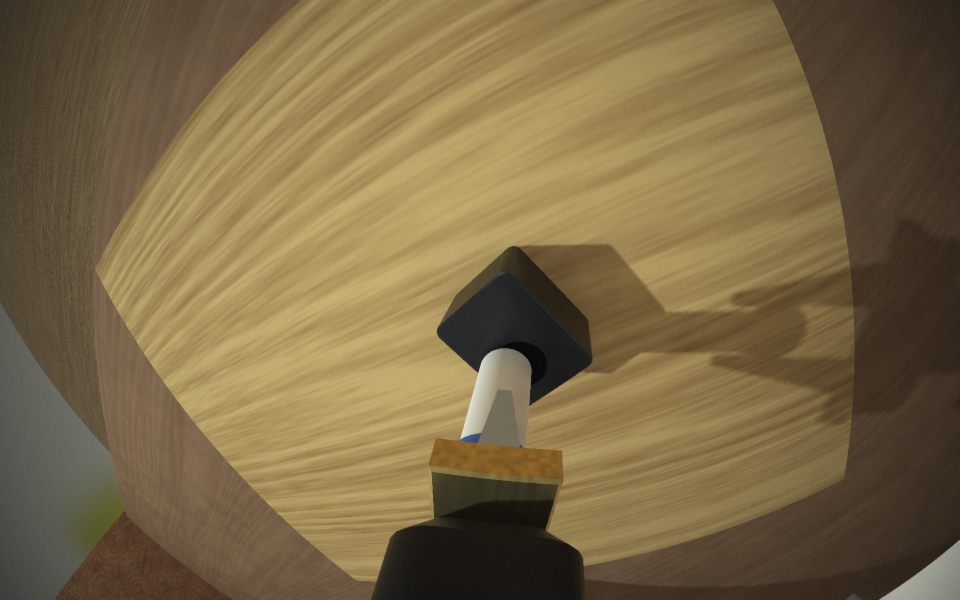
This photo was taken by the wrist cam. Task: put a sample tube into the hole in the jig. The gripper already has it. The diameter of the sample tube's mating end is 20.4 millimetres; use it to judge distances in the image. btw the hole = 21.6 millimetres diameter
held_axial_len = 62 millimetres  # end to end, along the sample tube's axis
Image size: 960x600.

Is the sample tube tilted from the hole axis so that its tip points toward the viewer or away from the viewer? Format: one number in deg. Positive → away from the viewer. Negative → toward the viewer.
3
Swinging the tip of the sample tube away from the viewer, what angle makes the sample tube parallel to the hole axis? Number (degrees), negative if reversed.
-3
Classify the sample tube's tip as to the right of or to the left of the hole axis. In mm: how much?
5.2 mm left
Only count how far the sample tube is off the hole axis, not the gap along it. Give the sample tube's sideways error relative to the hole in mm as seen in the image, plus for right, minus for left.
-5.2 mm
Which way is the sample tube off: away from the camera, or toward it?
away
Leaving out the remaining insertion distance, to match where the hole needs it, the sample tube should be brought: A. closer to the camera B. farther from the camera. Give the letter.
A
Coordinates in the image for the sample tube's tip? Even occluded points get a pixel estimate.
(506, 369)
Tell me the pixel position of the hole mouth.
(520, 364)
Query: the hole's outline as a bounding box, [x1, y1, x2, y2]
[493, 341, 547, 386]
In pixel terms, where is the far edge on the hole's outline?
(515, 385)
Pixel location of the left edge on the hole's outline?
(493, 359)
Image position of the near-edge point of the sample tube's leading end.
(509, 349)
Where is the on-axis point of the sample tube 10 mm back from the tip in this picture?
(503, 383)
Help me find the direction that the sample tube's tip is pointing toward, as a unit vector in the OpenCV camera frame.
[0.14, -0.39, 0.91]
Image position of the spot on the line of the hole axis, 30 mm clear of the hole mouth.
(511, 413)
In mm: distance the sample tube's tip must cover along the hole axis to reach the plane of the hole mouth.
1.5 mm
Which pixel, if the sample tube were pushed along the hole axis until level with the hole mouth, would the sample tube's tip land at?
(506, 367)
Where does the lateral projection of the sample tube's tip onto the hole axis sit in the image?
(519, 366)
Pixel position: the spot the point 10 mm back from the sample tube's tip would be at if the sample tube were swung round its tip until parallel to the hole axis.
(502, 384)
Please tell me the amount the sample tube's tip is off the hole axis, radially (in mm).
5.8
